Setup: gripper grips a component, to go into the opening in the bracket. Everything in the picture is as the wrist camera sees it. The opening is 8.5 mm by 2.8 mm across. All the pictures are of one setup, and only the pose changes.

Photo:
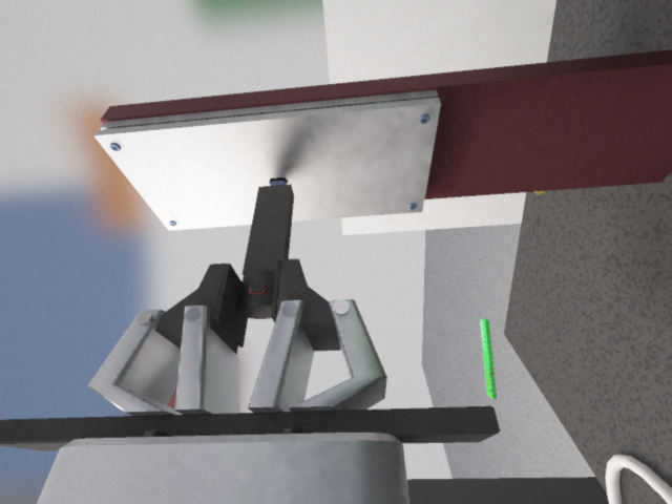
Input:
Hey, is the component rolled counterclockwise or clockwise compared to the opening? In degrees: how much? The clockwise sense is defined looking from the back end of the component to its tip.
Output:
0°

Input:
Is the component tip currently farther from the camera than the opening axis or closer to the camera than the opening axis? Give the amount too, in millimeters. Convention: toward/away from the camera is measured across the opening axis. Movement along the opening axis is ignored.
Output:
0.0 mm

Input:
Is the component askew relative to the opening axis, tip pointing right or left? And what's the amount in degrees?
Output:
0°

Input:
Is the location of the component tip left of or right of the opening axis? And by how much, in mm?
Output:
0.0 mm

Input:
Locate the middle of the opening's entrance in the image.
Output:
[278, 180]

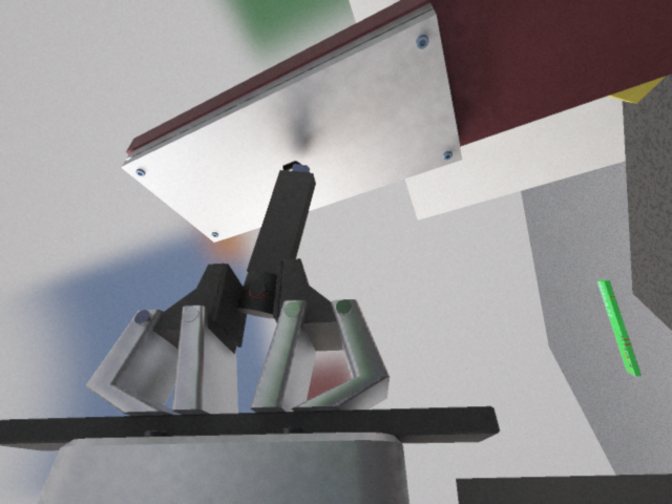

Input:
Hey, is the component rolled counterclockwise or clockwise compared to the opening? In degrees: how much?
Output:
clockwise, 19°

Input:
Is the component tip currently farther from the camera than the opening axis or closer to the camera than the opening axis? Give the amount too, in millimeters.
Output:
closer, 3.1 mm

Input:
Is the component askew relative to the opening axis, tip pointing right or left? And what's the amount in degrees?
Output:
right, 9°

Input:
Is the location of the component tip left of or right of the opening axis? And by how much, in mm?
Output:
right, 4.4 mm

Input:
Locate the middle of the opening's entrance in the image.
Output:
[291, 165]

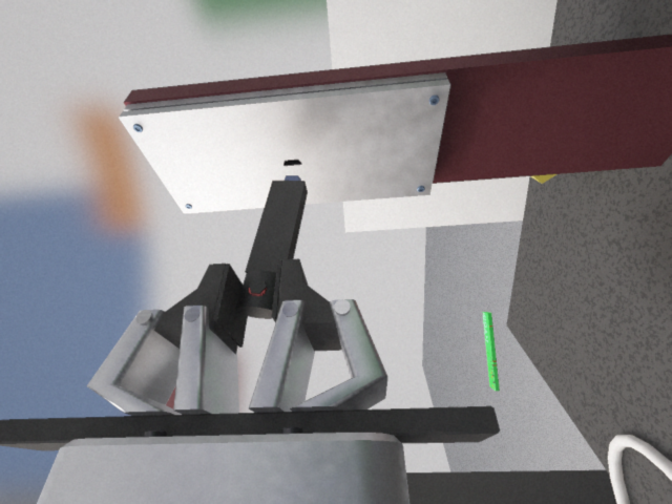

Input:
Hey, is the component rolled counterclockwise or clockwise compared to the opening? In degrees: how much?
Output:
0°

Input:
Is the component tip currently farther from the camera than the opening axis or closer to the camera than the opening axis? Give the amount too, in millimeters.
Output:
closer, 2.9 mm

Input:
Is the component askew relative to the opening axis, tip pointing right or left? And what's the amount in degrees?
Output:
right, 6°

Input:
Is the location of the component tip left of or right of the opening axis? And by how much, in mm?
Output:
right, 0.9 mm

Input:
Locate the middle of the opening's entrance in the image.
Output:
[292, 162]

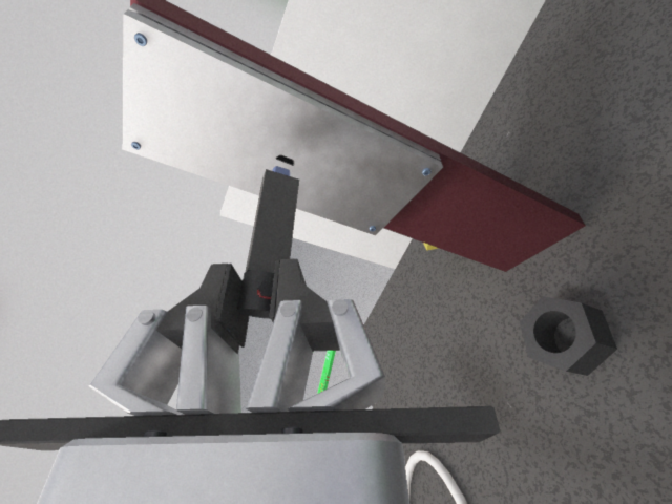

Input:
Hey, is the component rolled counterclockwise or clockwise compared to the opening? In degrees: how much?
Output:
counterclockwise, 4°

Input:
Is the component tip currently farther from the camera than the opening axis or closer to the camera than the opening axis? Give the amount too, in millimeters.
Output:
closer, 4.5 mm

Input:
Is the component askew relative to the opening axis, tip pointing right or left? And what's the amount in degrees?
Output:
right, 1°

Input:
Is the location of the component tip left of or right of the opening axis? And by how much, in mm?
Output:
left, 1.1 mm

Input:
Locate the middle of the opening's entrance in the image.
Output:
[285, 159]

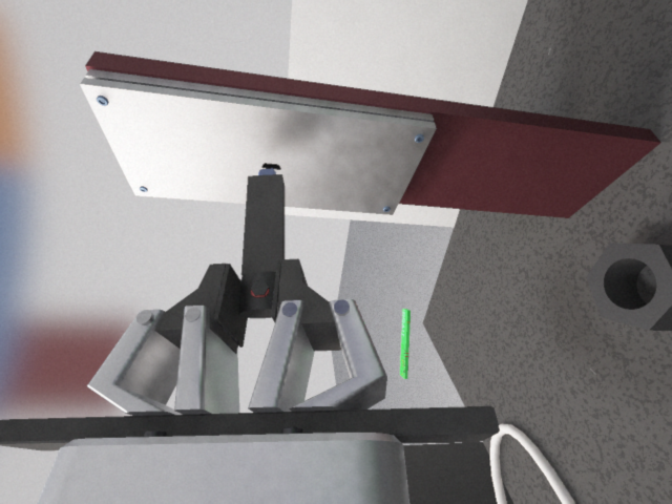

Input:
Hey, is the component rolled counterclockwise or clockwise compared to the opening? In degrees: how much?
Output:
counterclockwise, 9°

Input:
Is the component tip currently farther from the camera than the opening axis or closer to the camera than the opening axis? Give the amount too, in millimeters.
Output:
closer, 5.7 mm

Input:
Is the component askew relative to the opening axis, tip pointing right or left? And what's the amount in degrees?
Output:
left, 3°

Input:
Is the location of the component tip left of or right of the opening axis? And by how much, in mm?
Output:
left, 1.8 mm

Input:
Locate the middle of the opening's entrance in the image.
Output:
[271, 166]

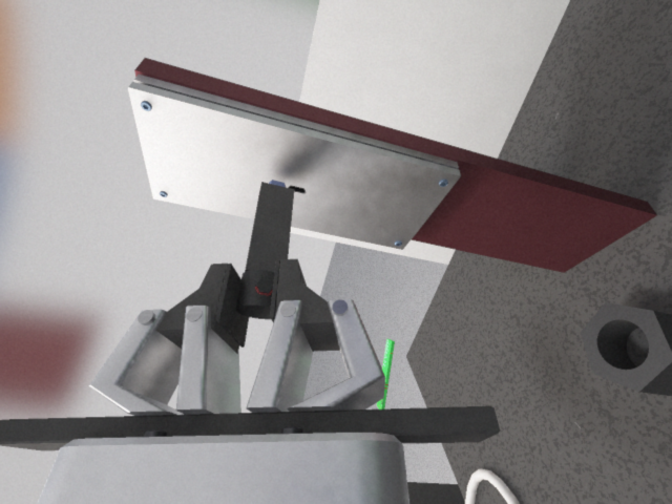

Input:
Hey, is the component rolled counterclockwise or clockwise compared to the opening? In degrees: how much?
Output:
clockwise, 3°

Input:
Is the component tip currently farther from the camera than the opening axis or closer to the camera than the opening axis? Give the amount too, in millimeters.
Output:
closer, 4.0 mm

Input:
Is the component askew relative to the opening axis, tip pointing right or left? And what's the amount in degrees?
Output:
left, 2°

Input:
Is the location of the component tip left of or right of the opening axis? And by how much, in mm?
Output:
left, 9.1 mm

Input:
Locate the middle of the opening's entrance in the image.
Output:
[296, 189]

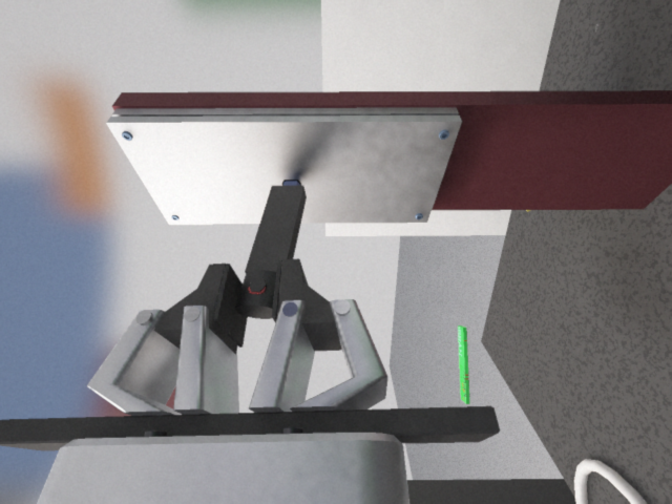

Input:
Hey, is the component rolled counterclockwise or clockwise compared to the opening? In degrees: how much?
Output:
counterclockwise, 6°

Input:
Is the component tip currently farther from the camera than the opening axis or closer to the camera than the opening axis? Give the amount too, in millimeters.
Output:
closer, 0.1 mm

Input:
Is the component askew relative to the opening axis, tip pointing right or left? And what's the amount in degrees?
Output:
right, 6°

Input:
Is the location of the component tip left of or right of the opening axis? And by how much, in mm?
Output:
0.0 mm

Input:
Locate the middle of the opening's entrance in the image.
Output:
[291, 182]

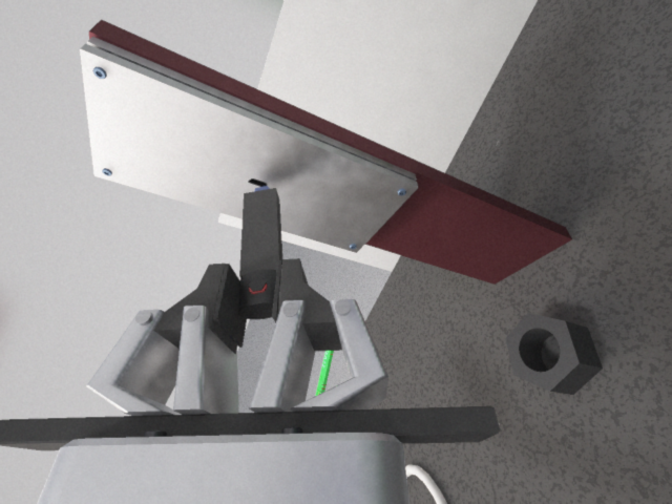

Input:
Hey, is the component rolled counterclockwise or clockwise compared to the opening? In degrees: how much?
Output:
counterclockwise, 32°

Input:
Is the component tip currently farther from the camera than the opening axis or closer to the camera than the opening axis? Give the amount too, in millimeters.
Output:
farther, 0.6 mm

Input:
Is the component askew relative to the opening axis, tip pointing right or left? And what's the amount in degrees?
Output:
left, 6°

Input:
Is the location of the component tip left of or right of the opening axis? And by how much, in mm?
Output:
right, 2.1 mm

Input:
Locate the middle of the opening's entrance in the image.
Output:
[258, 183]
